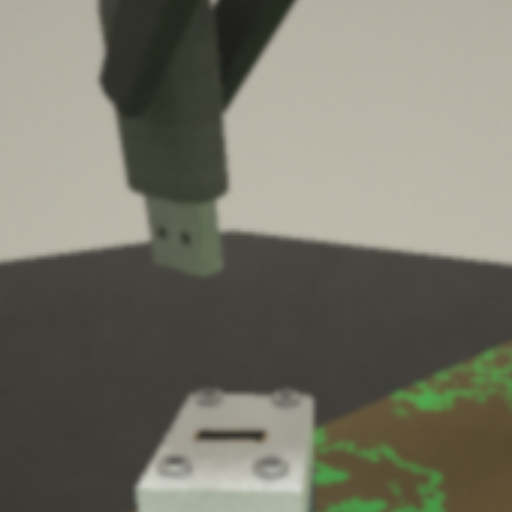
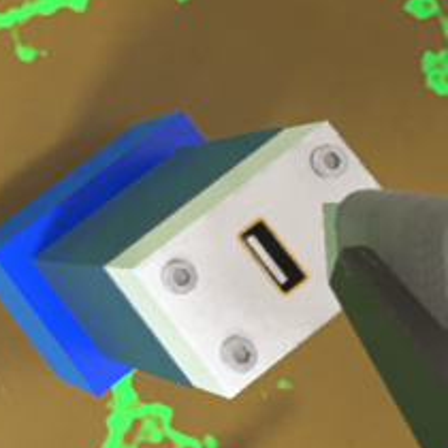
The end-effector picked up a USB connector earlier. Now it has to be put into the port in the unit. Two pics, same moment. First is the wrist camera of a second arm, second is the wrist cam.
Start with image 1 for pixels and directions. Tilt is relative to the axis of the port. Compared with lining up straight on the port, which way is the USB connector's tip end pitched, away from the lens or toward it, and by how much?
Away from the lens, 10°
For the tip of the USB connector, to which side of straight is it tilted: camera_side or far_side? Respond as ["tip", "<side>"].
["tip", "far_side"]
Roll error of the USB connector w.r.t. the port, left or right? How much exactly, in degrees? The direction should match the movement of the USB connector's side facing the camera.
left, 34 degrees
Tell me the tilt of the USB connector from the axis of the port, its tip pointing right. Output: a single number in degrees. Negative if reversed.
3
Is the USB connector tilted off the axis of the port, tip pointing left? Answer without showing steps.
no
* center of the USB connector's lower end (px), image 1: (188, 266)
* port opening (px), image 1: (231, 435)
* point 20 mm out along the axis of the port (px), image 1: (225, 331)
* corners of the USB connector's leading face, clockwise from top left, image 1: (153, 263), (172, 255), (224, 269), (205, 278)
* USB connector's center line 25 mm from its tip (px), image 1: (166, 97)
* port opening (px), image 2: (272, 256)
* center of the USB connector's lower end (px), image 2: (340, 242)
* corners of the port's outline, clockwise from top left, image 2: (238, 236), (261, 218), (307, 277), (284, 295)
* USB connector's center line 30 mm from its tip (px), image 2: (439, 268)
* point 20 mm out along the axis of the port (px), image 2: (334, 259)
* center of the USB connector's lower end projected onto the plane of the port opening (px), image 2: (242, 241)
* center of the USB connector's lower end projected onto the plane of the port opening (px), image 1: (201, 440)
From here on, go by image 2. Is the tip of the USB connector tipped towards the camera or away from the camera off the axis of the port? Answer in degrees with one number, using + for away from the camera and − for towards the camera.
9
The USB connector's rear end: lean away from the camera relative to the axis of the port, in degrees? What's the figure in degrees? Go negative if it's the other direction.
-9
